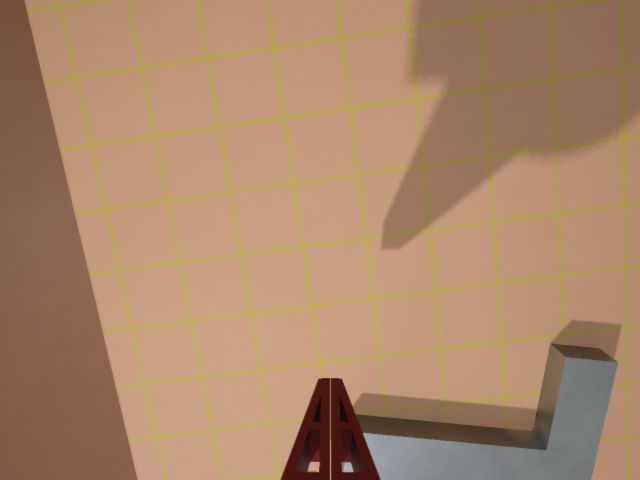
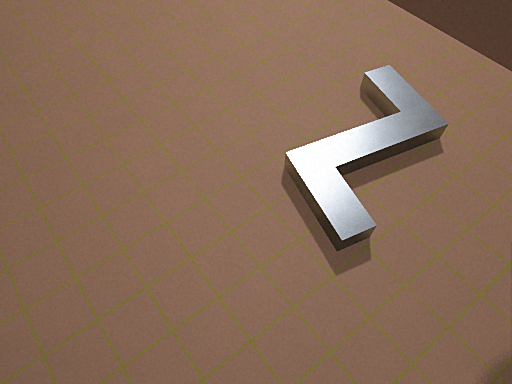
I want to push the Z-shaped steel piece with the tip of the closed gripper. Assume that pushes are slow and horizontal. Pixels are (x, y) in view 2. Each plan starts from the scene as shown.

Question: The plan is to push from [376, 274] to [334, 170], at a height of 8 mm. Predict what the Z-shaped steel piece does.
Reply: It slides, and turns clockwise by about 15° (seen from above).

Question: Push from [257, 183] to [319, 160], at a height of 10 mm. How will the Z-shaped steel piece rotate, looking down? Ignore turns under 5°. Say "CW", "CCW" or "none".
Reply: none

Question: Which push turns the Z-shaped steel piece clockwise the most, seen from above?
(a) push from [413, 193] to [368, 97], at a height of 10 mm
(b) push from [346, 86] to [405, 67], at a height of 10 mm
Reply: (b)
